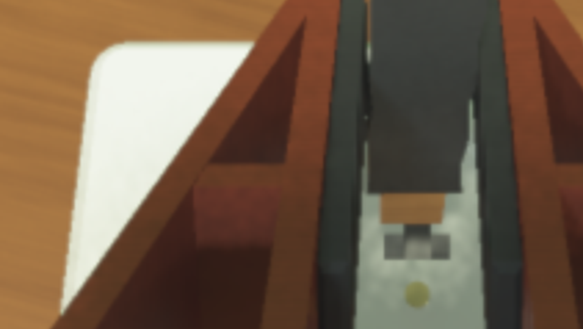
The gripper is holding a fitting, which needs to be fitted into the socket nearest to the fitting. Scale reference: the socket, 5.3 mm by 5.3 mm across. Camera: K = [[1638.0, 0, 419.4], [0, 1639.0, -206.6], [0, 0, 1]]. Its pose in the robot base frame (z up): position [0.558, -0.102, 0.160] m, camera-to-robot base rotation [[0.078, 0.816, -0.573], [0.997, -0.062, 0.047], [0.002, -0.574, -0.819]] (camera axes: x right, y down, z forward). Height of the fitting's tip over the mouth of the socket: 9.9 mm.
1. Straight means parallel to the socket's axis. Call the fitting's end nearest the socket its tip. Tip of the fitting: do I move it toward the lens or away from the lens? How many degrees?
Away from the lens, 2°

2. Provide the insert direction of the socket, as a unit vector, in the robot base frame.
[0.00, 0.00, -1.00]

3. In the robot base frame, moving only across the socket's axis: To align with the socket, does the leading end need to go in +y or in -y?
+y

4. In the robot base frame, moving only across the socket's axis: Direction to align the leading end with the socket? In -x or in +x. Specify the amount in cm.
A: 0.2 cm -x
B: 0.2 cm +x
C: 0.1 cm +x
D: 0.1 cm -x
D

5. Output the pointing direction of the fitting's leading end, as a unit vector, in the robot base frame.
[0.04, -0.04, -1.00]

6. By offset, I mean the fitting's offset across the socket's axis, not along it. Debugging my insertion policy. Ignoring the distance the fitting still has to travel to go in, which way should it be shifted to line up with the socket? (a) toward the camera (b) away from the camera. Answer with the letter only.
b

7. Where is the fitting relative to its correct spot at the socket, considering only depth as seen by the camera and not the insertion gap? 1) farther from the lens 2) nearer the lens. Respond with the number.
2

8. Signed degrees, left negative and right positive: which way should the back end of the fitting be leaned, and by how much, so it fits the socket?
-2°

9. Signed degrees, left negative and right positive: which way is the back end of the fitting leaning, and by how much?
+2°
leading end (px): (410, 195)
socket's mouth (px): (417, 228)
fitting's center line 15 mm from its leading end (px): (417, 105)
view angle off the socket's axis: 20 deg
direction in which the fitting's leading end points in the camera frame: [-0.04, 0.61, 0.79]
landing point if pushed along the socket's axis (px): (410, 241)
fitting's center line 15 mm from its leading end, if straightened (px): (409, 113)
